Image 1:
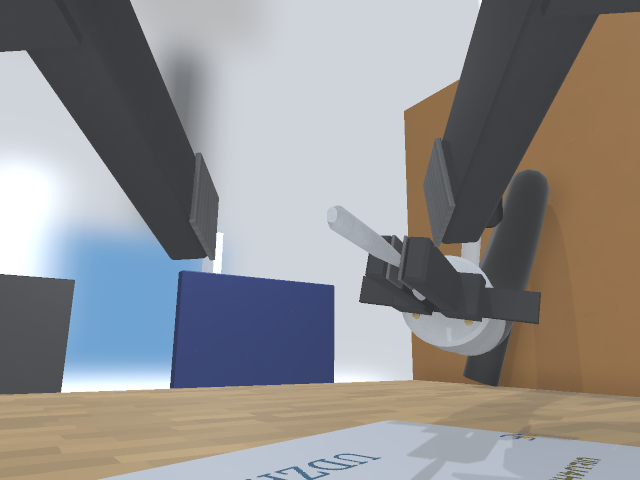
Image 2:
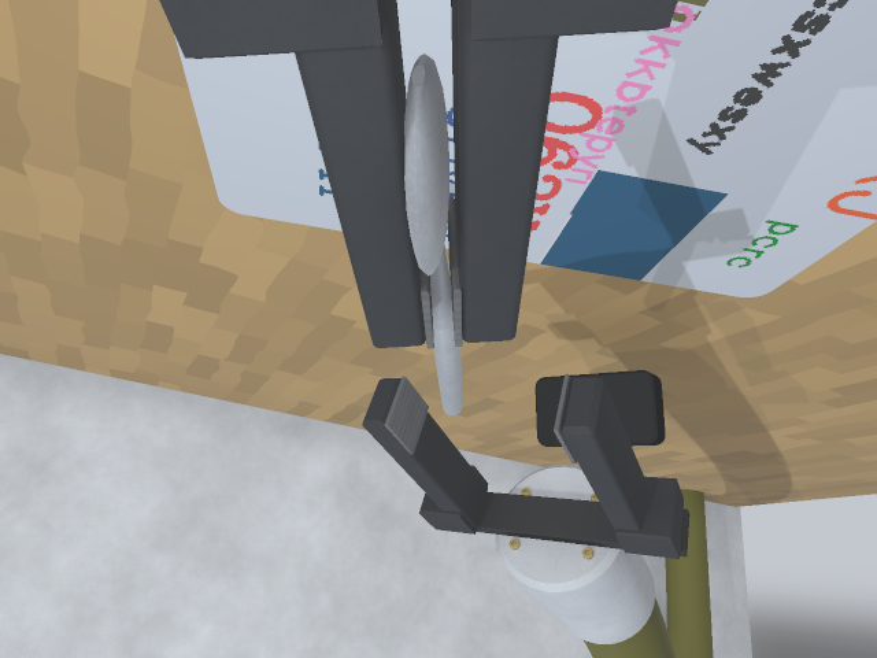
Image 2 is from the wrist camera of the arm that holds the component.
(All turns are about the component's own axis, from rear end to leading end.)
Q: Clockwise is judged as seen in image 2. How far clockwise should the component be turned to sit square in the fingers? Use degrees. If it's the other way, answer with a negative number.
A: -8.4
